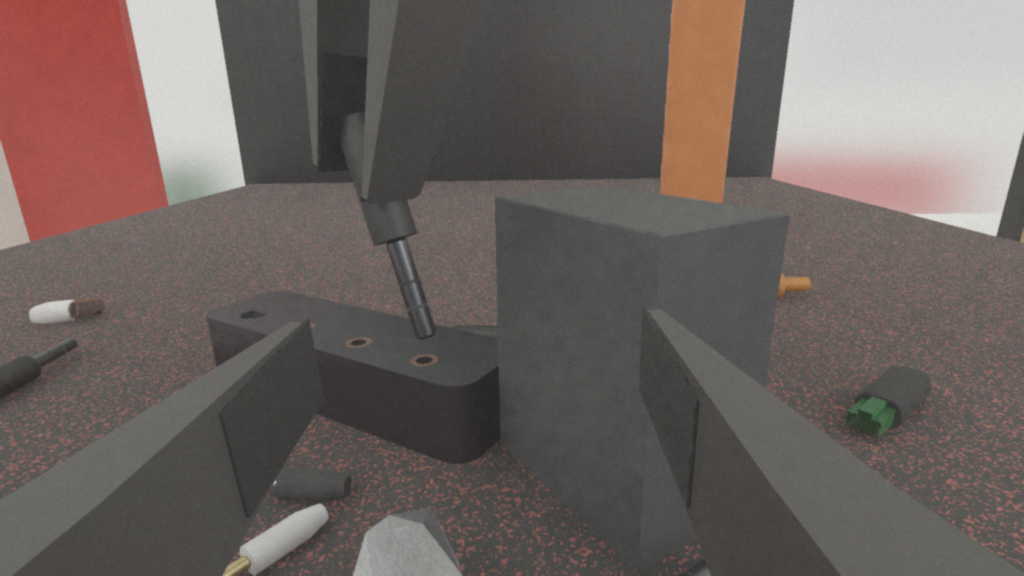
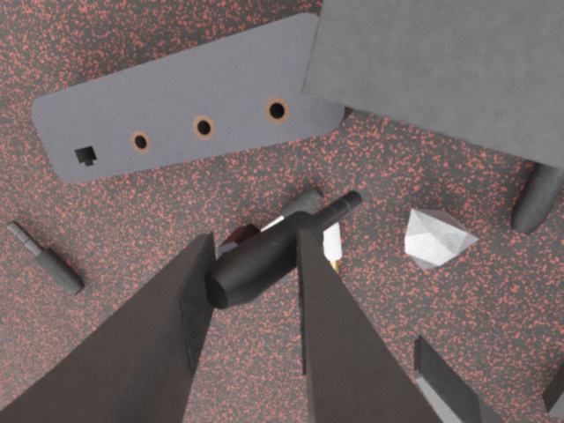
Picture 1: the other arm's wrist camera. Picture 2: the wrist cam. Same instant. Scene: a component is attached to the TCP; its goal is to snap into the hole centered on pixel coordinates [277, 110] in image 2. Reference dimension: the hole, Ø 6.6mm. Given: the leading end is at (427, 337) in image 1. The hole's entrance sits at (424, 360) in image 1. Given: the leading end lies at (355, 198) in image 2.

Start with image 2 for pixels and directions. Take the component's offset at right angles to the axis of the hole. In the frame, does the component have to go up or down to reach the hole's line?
It has to go up in the frame.
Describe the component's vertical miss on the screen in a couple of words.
Too far down
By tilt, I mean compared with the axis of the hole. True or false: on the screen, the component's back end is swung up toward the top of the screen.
False
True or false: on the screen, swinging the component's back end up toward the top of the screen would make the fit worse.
False
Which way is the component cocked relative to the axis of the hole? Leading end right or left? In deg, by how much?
right, 20°
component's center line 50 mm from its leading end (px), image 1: (374, 172)
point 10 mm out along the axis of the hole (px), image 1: (422, 336)
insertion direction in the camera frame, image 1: [0.01, 0.95, 0.30]
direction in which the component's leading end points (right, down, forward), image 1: [0.29, 0.95, 0.09]
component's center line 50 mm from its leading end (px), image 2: (260, 262)
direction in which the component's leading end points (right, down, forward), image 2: [0.61, -0.35, 0.71]
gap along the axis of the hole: 28 mm
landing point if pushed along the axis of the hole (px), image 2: (365, 175)
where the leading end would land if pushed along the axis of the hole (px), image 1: (432, 420)
